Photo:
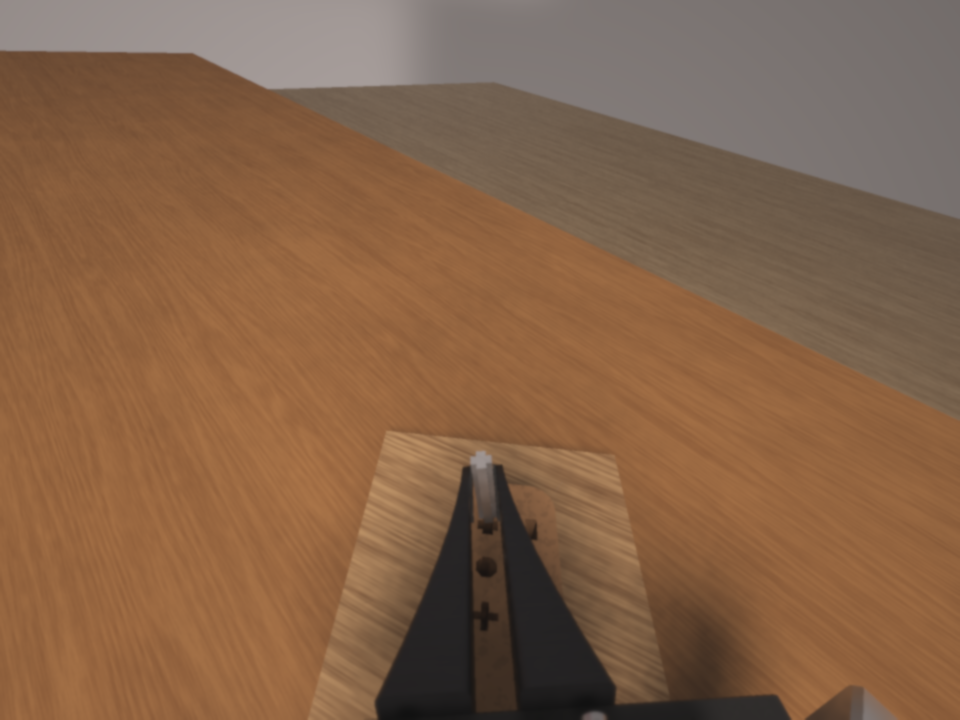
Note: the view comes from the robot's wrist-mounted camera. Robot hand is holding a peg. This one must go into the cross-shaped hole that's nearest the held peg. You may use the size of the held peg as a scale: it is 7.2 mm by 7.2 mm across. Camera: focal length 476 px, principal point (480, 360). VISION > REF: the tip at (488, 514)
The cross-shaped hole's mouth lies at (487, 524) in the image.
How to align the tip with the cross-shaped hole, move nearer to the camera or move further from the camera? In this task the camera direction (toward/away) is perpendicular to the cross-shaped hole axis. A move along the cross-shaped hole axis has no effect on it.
nearer
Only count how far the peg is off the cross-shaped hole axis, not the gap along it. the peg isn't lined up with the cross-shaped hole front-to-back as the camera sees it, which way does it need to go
forward, toward the camera
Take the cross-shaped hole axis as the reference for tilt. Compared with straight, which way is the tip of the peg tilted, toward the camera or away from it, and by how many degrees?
Away from the camera, 4°
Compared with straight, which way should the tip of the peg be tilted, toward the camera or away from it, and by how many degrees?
Toward the camera, 4°
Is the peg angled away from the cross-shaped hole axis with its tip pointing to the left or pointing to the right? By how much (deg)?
right, 10°
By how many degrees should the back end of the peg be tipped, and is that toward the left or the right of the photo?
10°, toward the right.
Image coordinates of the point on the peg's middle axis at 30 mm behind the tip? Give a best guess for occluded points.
(482, 467)
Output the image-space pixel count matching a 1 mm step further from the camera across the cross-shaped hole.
2.3
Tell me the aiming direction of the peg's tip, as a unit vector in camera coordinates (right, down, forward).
[0.09, 0.75, 0.65]
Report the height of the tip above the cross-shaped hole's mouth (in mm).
0.9 mm
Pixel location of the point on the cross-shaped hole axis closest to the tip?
(488, 523)
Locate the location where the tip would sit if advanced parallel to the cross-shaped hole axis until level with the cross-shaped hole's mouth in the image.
(488, 515)
